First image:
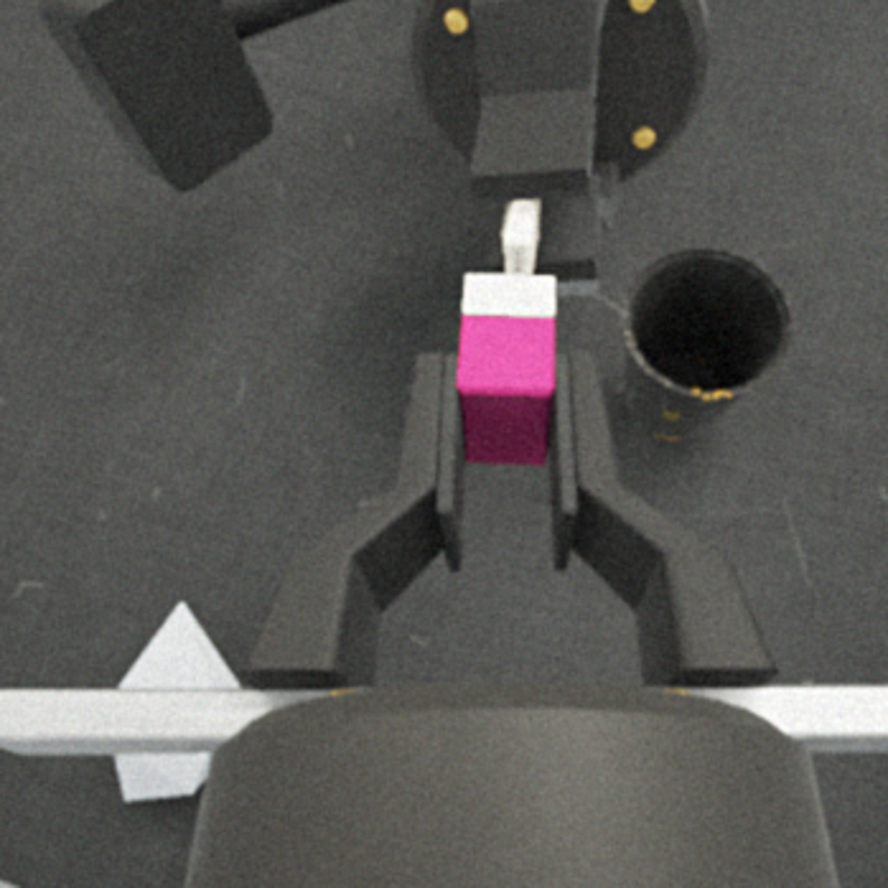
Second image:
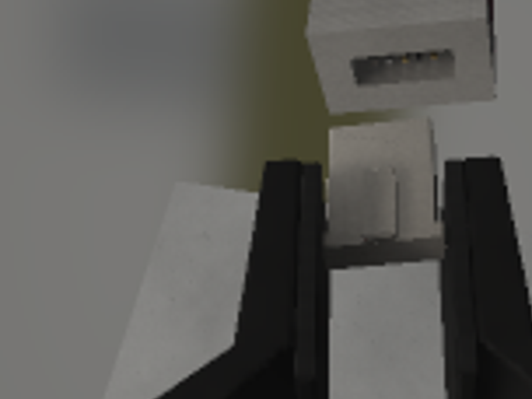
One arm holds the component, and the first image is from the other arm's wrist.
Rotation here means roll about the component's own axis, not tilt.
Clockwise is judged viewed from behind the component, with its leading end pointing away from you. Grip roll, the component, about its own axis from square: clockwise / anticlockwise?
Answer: anticlockwise

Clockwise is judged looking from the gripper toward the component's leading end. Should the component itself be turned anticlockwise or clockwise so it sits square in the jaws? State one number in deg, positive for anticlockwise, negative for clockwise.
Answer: -8

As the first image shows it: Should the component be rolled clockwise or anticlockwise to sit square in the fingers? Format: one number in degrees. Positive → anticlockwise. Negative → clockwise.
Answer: +8
